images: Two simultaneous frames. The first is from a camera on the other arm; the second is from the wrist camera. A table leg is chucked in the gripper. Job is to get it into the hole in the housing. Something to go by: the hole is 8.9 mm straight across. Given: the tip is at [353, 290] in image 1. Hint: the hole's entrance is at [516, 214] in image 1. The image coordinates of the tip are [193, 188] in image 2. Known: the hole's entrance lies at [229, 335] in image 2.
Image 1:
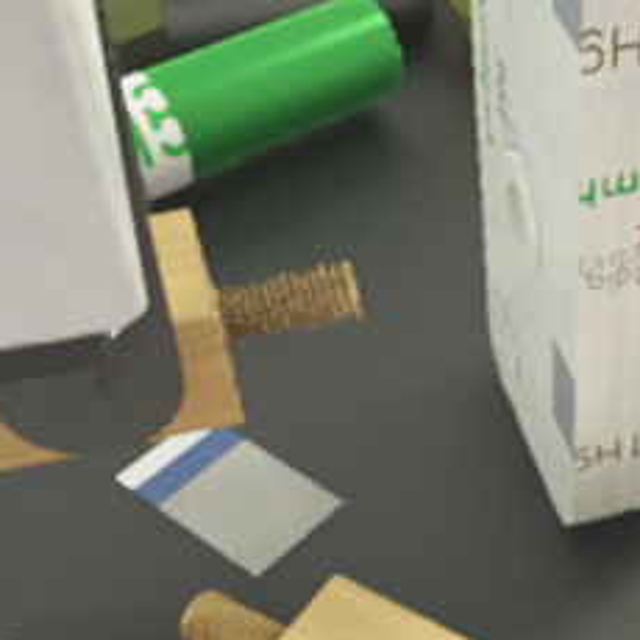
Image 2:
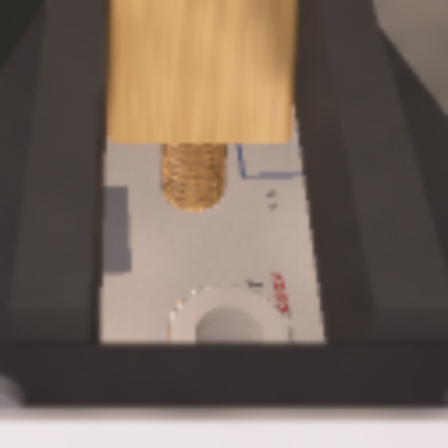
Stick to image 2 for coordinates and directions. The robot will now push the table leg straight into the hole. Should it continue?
No. Move the table leg 5 mm right and 2 mm closer to the camera. Then guide it straight in.

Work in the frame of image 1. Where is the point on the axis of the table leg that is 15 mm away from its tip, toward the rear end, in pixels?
[239, 313]

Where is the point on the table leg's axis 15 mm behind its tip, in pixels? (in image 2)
[195, 96]

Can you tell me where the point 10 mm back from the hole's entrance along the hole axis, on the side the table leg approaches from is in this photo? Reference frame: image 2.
[232, 283]

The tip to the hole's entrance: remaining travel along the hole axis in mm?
24 mm

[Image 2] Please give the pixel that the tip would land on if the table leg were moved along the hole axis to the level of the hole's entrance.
[189, 316]

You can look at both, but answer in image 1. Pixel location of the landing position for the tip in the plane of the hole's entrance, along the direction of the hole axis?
[527, 254]

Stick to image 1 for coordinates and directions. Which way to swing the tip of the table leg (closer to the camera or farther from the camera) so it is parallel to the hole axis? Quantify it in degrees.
0°
